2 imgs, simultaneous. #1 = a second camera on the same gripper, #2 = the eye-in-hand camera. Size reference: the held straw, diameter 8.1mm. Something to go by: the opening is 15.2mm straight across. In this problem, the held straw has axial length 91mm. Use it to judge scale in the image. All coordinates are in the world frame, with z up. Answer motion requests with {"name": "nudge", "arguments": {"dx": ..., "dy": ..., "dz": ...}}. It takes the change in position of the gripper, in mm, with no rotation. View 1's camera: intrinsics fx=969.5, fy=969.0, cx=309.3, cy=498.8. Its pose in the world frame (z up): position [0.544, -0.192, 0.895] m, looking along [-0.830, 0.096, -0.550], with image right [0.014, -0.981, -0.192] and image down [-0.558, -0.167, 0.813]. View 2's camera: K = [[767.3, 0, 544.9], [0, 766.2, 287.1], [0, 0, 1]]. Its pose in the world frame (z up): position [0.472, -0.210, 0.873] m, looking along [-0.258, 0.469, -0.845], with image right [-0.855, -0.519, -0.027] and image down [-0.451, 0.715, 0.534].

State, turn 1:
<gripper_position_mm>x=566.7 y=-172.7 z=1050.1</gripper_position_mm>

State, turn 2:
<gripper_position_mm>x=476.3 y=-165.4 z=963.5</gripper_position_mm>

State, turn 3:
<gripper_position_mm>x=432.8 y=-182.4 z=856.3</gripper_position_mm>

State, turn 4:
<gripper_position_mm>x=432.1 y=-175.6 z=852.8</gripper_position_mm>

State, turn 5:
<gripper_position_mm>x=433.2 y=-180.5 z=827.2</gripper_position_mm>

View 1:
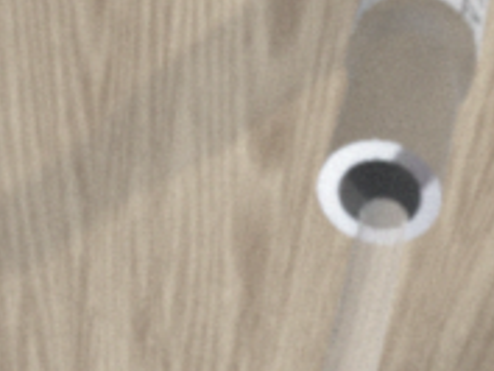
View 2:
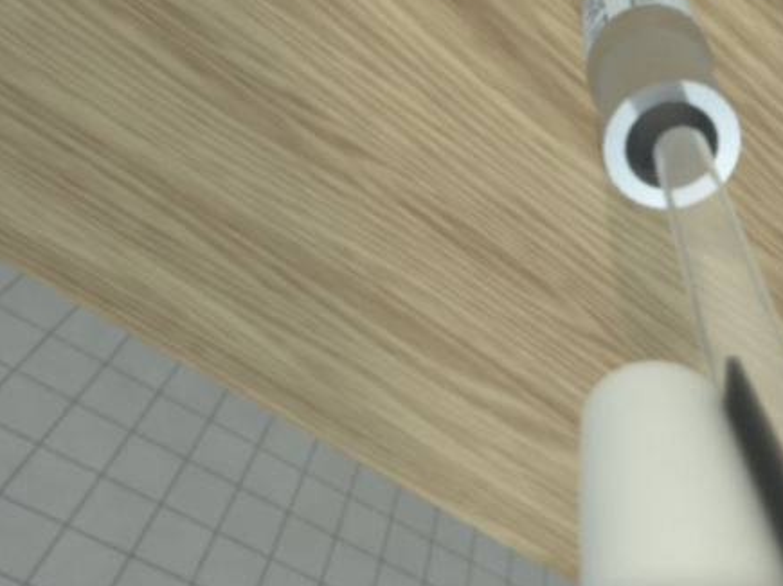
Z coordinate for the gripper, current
827.2

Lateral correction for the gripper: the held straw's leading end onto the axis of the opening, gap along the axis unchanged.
{"name": "nudge", "arguments": {"dx": -0.5, "dy": 1.8, "dz": 0.0}}
